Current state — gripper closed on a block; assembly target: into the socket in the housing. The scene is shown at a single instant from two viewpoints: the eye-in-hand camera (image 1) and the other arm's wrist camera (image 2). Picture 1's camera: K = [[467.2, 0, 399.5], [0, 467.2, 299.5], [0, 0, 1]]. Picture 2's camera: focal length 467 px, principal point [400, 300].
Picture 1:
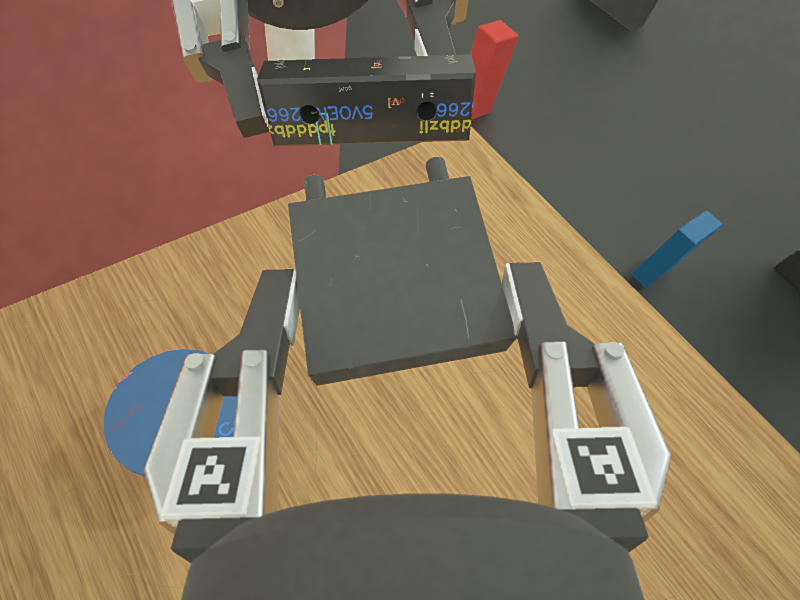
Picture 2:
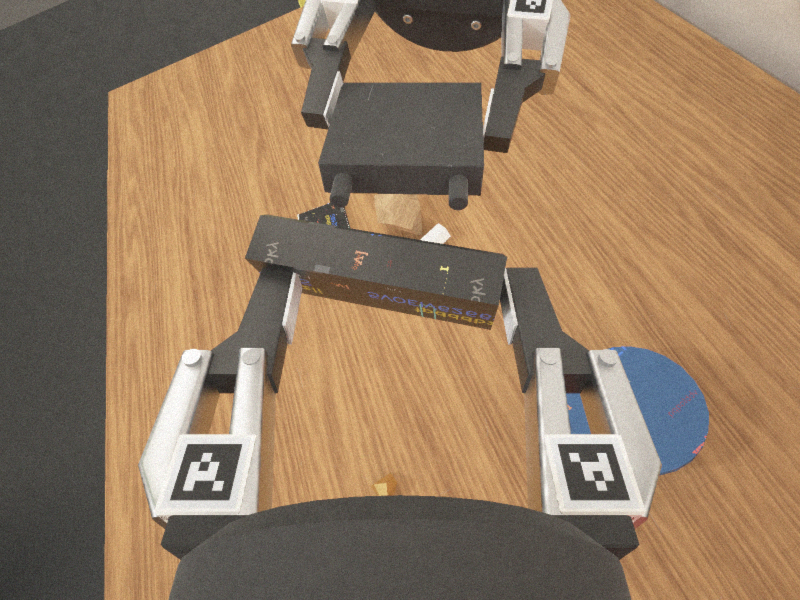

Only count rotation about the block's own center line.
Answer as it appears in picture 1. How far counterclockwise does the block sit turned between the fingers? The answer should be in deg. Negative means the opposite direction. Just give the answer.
-2

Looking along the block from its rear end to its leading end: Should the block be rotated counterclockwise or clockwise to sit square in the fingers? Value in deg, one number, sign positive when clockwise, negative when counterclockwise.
-2

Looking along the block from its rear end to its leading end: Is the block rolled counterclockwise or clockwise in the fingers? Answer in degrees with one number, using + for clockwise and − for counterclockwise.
2
